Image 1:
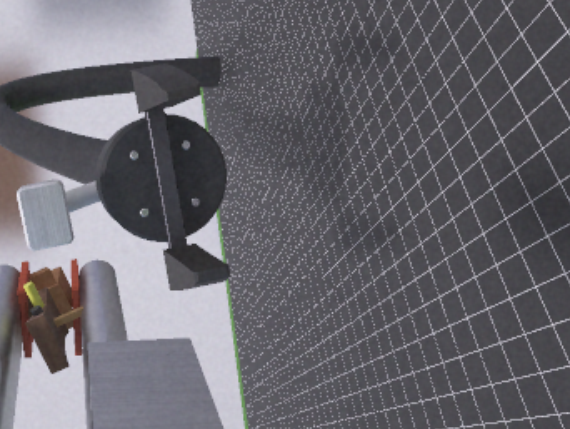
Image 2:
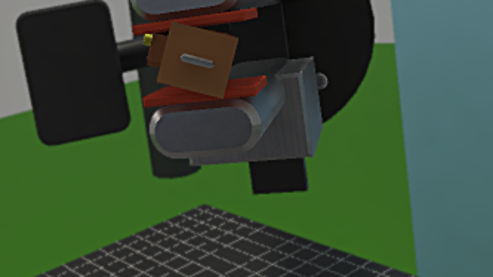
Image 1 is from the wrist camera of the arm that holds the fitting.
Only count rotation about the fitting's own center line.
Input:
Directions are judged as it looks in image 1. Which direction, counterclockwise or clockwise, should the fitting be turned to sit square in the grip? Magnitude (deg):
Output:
clockwise, 22 degrees
